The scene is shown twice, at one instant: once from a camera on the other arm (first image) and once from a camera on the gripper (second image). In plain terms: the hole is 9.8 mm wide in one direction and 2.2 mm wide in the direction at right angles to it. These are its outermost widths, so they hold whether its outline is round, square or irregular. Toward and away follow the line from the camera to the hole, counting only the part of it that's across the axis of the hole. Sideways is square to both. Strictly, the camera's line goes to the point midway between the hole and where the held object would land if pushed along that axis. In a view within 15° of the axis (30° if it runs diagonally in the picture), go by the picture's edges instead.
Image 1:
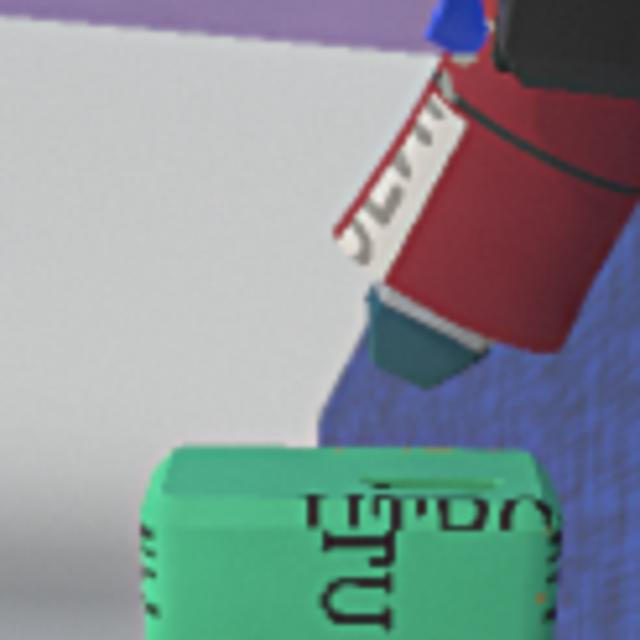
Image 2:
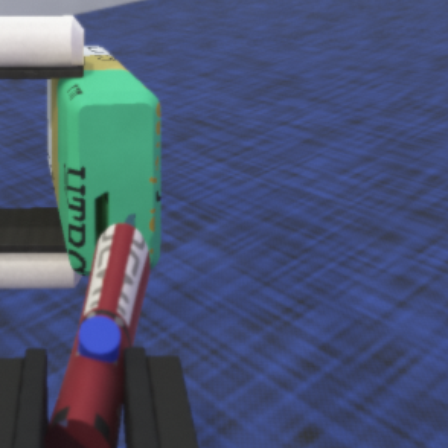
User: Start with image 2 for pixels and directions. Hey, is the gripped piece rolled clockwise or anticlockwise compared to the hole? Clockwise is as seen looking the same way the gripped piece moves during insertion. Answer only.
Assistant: Clockwise
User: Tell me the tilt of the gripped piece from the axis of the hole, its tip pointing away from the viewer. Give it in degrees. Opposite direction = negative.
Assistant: -17
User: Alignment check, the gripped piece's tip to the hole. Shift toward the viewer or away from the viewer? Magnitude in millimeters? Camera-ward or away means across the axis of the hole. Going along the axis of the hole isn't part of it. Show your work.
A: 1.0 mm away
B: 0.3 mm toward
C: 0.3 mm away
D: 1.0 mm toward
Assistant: Image 2: tip at (130, 225), hole at (102, 223)
Image 1: tip at (400, 374), hole at (431, 483)
Let g be the gap along the axis, d the offset away from image 2's camera, and s the offset to the right in image 2
s ≈ 3.8 mm
In image 2 it looks 1.7 mm out along the axis: 0.4 g + 0.91 d - 0.04 s = 1.7
In image 1 it looks 7.5 mm out along the axis: 0.95 g + 0.13 d + 0.3 s = 7.5
Solving: g = 6.8 mm, d = -1.0 mm
Answer: A
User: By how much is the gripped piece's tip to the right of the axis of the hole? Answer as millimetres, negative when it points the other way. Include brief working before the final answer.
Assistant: Tip at (130, 225), hole at (102, 223)
Gap along the axis ≈ 6.9 mm
Pushed straight in, it lands at (122, 208)
Its miss has a component of 24.4 px to the right
Scale that way ≈ 6.42 px/mm
Offset = 24.4 / 6.42 = 3.8 mm
Answer: 3.8
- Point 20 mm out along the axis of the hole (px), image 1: (441, 188)
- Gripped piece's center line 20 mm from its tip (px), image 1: (540, 134)
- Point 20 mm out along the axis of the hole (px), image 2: (124, 285)
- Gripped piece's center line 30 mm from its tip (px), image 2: (84, 431)
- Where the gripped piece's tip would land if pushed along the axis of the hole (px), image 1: (398, 468)
